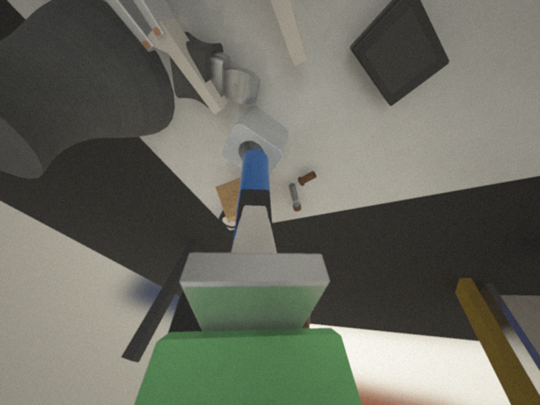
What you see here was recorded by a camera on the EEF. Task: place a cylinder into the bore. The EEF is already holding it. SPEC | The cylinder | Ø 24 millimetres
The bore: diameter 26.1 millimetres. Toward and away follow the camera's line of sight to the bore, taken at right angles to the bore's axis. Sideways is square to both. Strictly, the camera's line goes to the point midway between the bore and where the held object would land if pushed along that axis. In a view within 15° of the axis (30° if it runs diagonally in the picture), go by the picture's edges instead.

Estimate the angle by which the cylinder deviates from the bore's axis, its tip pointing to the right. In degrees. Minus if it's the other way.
-13
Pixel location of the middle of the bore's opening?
(250, 153)
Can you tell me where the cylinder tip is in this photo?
(255, 160)
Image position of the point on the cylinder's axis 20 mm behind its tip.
(255, 173)
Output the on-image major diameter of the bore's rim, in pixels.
27 px
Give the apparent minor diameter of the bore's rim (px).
22 px
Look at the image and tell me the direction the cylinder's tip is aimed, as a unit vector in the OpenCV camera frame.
[-0.04, -0.73, 0.68]
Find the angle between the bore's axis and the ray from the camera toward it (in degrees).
34°
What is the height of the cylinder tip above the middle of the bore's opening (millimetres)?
9 mm
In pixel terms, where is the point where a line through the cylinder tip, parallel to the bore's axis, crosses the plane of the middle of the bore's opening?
(258, 155)
